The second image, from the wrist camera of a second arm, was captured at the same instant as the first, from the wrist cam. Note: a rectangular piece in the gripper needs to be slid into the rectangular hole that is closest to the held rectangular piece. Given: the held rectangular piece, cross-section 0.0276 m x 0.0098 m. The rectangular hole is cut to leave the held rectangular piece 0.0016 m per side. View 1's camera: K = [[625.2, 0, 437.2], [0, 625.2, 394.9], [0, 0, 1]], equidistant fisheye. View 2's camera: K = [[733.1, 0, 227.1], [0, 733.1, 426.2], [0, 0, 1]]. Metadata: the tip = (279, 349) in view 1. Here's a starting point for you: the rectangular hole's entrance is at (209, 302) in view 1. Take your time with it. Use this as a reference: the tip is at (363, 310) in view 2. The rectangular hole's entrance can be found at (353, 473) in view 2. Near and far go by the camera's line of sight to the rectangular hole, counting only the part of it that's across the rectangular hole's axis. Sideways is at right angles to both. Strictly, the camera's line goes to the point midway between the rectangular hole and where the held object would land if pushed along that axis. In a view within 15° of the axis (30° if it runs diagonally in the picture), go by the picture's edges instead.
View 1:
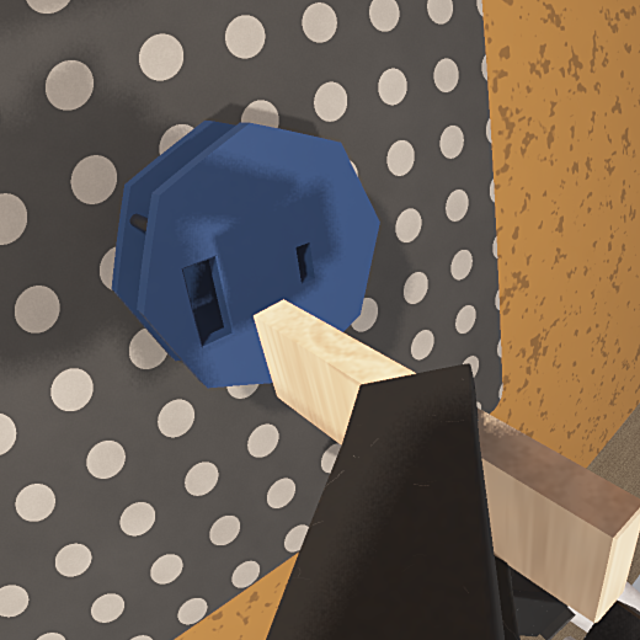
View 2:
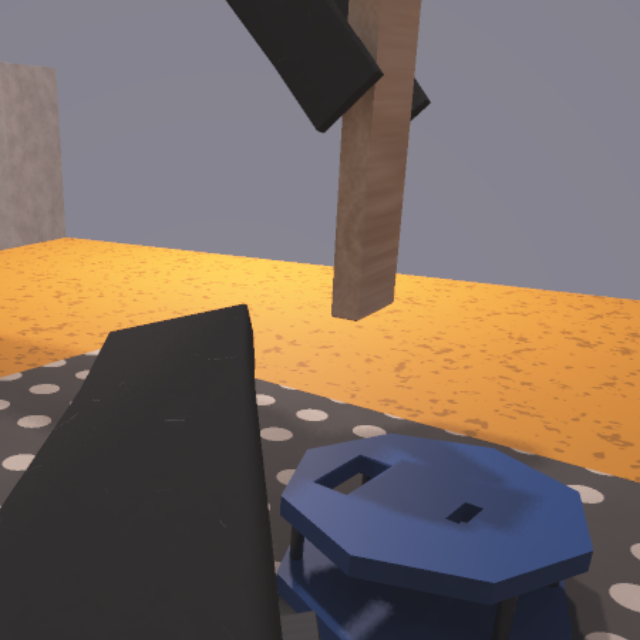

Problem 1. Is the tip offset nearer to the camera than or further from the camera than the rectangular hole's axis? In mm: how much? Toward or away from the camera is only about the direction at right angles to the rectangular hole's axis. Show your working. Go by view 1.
View 1: tip at (279, 349), rectangular hole at (209, 302)
View 2: tip at (363, 310), rectangular hole at (353, 473)
Let g be the gap along the axis, d the offset away from view 1's camera, and s the offset downward in view 1
s ≈ 1.2 mm
In view 1 it looks 23.5 mm out along the axis: 0.5 g + 0.86 d = 23.5
In view 2 it looks 56.0 mm out along the axis: 0.9 g - 0.43 d - 0.09 s = 56.0
Solving: g = 59.0 mm, d = -7.0 mm
So: 7.0 mm nearer
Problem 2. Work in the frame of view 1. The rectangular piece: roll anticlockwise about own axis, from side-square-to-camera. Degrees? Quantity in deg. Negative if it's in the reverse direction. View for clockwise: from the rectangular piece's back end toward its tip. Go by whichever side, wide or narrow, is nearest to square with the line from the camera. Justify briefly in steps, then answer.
Across its tip, its midline runs from (266, 356) to (291, 341)
Square to the camera, that would run from (270, 362) to (287, 335)
So it's rolled about 34° clockwise
So: -34
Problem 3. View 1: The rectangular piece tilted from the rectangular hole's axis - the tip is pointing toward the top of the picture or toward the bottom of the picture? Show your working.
Tip at (279, 349)
50 mm back along its center line: (398, 427)
If it were straight, that would be at (398, 420)
The difference has a component of 6.4 px toward the bottom of the picture
At about 4.45 px/mm, that's 6.4 / 4.45 = 1.4 mm
Its back end leans asin(1.4 / 50) = 2° that way, so its tip points toward the top of the picture
So: Up
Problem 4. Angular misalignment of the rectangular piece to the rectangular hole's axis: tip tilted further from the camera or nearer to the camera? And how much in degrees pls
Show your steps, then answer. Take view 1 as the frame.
Tip at (279, 349)
50 mm back along its center line: (398, 427)
If it were straight, that would be at (398, 420)
The difference has a component of 4.4 px further from the camera
At about 2.81 px/mm, that's 4.4 / 2.81 = 1.6 mm
Its back end leans asin(1.6 / 50) = 2° that way, so its tip points nearer to the camera
So: 2 degrees nearer
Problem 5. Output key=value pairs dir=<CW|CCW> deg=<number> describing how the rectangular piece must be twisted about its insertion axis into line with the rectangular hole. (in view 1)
dir=CW deg=5
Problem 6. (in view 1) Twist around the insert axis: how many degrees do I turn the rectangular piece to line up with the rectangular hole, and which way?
5°, clockwise
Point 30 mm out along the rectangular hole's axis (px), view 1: (249, 326)
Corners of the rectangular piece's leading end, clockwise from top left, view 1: (254, 315), (281, 301), (301, 378), (277, 393)
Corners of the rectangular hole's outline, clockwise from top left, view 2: (315, 481), (360, 455), (390, 465), (346, 493)
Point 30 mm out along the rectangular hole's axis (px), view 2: (361, 396)
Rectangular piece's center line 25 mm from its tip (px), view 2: (368, 236)
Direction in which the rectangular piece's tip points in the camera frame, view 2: [0.00, 0.91, 0.42]
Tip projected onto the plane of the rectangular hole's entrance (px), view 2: (347, 464)
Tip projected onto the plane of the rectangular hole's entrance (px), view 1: (192, 296)
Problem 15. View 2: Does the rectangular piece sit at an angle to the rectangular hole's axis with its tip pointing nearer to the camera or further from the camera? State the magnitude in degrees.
2 degrees further
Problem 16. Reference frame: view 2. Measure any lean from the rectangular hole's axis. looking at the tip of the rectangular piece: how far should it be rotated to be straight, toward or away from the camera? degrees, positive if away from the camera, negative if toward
-2°
